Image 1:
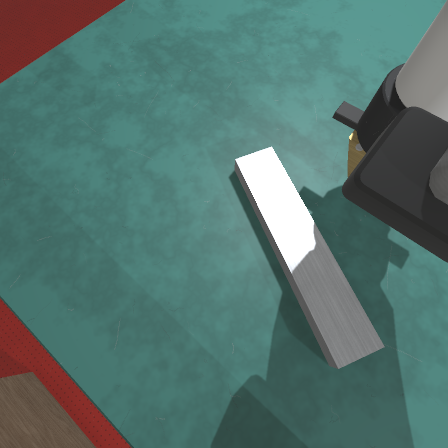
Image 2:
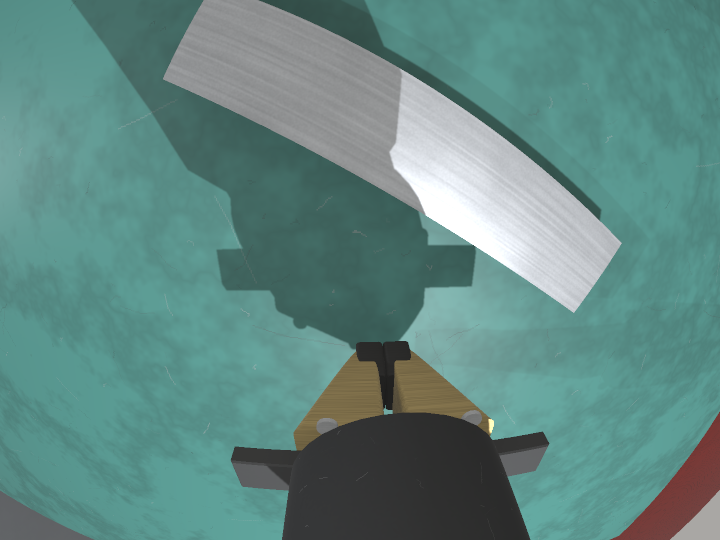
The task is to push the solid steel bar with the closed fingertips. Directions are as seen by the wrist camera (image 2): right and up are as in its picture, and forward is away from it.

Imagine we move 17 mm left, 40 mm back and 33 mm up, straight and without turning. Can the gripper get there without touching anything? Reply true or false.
true
